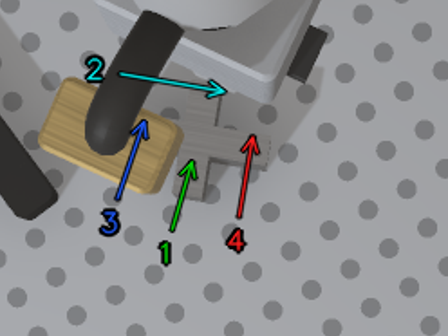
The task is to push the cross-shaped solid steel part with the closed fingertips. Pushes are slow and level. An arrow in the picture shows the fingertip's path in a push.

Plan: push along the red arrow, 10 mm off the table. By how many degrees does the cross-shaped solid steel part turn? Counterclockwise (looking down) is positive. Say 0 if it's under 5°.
33
